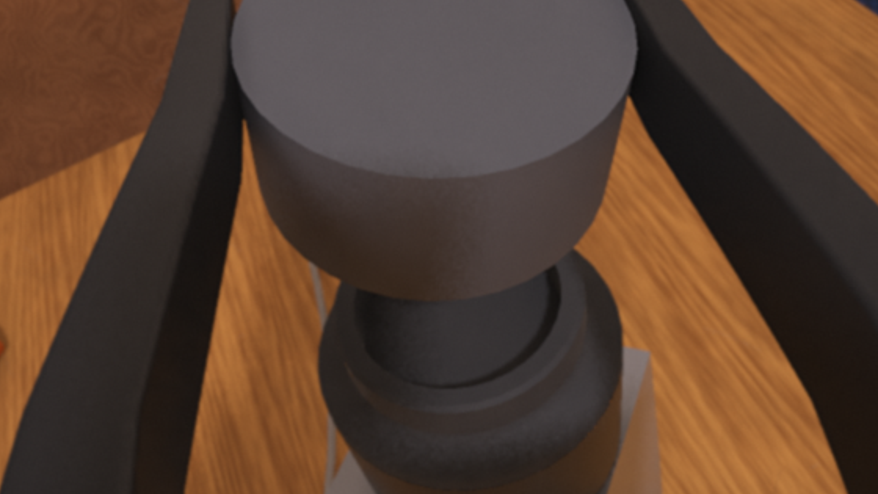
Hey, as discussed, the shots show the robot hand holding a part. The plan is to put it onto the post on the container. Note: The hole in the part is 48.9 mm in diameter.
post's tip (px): (455, 296)
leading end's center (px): (432, 151)
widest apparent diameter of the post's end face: 246 px
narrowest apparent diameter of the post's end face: 198 px
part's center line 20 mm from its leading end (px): (433, 49)
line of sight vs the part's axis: 42 degrees
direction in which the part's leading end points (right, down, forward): [0.04, 0.72, 0.69]
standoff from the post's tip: 43.7 mm
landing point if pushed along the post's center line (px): (472, 315)
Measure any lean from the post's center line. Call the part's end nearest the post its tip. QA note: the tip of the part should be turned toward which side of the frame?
Right
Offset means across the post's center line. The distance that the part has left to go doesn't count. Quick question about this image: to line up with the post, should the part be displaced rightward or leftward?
It should be displaced leftward.
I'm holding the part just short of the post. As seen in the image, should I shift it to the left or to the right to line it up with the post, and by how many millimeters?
To the left, 2.1 mm
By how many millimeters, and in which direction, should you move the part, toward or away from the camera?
5.1 mm away from the camera
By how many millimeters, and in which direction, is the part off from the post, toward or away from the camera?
5.1 mm toward the camera
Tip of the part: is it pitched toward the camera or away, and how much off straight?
Away, 5°
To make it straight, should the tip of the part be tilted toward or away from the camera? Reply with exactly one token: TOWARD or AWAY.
TOWARD
